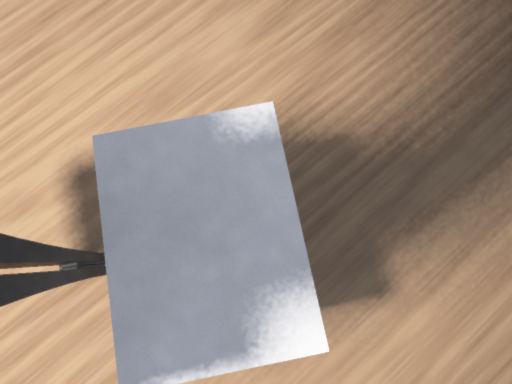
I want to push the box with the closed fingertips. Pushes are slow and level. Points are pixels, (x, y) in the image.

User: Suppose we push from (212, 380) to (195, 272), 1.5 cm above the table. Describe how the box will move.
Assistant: It slides, and turns clockwise by about 10° (seen from above).
